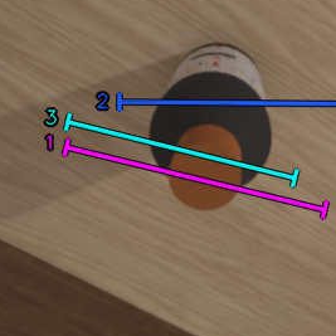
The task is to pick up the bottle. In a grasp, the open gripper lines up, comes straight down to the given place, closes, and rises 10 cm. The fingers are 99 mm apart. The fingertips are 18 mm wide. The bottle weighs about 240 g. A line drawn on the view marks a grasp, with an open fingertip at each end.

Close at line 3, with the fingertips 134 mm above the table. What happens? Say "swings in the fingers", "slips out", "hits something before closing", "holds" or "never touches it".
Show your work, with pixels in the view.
Open fingertips: [67, 122] and [294, 178]
Way in: clear.
The fingers overlap it by 25 mm from their tips.
Width at the pads: 31 mm
Once gripped, the pads press on it head-on.
Weight: about 240 g
Center of mass: [214, 112], 1 mm horizontally from the middle of where it's gripped
The pads can hold that.
Answer: holds
